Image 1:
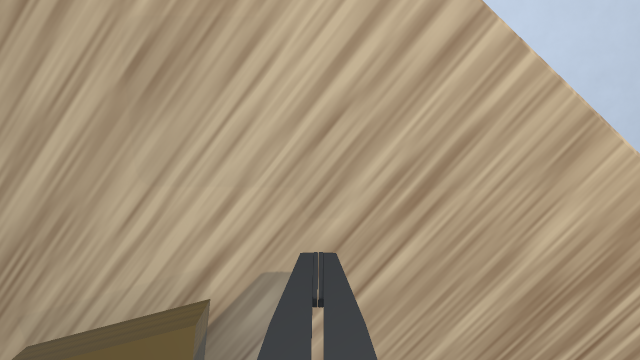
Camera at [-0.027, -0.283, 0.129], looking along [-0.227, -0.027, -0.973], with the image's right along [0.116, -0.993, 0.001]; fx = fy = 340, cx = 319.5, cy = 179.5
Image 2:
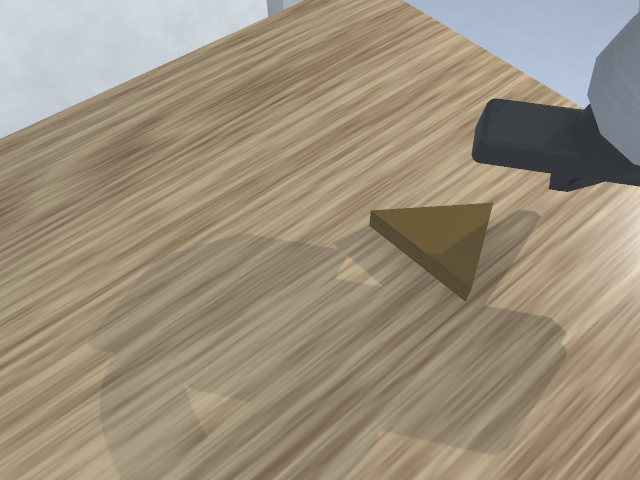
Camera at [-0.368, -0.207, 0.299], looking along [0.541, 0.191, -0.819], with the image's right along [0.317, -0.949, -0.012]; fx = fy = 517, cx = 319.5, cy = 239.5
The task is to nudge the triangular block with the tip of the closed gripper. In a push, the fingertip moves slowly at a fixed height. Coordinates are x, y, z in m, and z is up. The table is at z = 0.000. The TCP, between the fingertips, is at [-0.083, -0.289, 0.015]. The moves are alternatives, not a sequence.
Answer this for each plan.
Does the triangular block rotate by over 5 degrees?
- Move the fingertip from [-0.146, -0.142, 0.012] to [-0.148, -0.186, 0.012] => No
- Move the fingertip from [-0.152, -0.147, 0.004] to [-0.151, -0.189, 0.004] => Yes
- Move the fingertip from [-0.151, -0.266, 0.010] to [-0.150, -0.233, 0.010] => No
